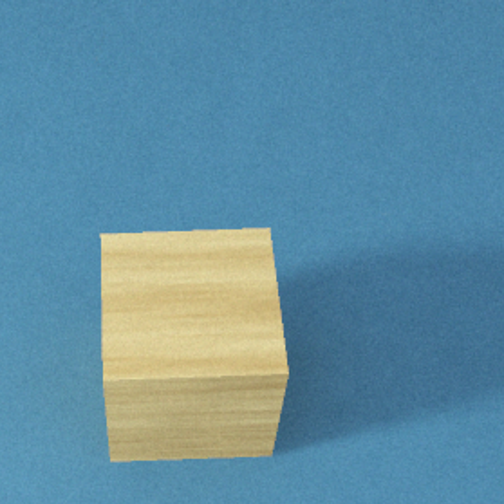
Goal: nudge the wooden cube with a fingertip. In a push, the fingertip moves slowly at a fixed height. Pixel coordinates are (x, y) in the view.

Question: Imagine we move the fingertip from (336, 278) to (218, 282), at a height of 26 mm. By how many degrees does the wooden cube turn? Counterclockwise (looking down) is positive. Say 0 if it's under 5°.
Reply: 31

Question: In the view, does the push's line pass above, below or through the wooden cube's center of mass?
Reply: Above it

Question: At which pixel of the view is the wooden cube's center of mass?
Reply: (188, 347)
